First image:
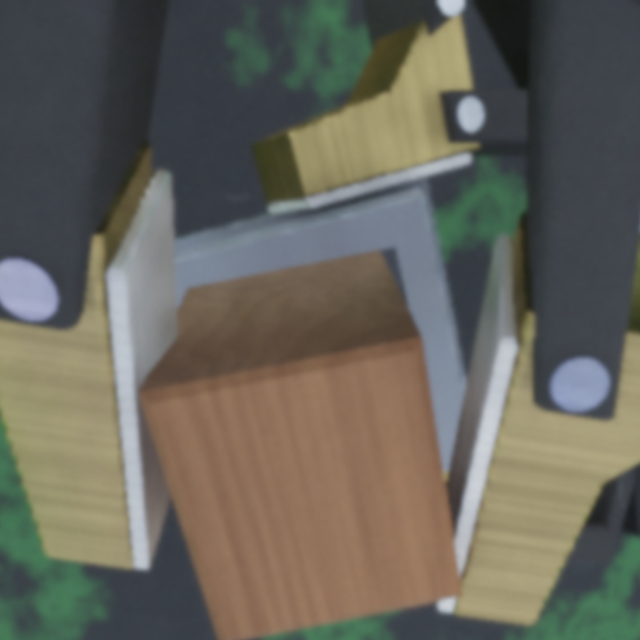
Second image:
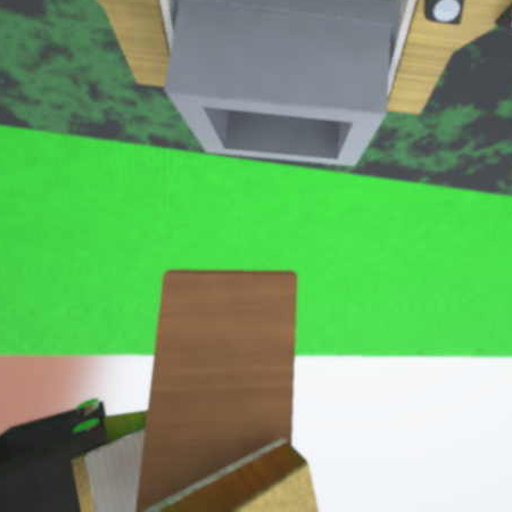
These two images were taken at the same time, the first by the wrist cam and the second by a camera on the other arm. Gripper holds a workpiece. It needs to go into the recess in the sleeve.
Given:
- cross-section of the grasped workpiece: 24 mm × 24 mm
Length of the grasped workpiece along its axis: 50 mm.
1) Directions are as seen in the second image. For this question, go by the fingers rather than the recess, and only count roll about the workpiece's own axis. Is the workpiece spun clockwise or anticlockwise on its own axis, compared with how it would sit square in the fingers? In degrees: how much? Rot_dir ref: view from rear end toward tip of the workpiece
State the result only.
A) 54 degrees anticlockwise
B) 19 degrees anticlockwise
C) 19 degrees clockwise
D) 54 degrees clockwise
B
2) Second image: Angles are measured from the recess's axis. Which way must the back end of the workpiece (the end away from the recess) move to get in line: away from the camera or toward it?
Away from the camera
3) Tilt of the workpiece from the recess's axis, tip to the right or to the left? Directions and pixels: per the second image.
left
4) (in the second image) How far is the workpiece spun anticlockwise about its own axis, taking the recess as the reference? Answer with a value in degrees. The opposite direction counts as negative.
-3
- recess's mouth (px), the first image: (328, 369)
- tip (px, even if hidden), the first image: (306, 367)
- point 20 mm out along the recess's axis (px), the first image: (323, 398)
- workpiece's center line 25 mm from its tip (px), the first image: (309, 423)
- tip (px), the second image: (236, 273)
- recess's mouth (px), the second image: (280, 137)
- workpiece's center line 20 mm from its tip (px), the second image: (228, 377)
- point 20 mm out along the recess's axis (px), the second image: (271, 224)
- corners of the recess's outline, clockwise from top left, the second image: (202, 106), (353, 122), (337, 159), (224, 148)
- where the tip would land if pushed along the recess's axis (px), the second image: (252, 134)
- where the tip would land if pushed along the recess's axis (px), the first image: (317, 328)
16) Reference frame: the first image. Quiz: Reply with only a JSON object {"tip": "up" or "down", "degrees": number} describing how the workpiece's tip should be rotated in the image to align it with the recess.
{"tip": "down", "degrees": 2}
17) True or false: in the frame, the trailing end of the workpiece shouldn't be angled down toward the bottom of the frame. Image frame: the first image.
True
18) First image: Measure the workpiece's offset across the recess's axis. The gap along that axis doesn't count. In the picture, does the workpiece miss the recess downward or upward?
It misses upward in the picture.
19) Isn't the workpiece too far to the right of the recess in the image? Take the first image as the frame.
No
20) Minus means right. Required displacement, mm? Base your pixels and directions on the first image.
-1.4 mm
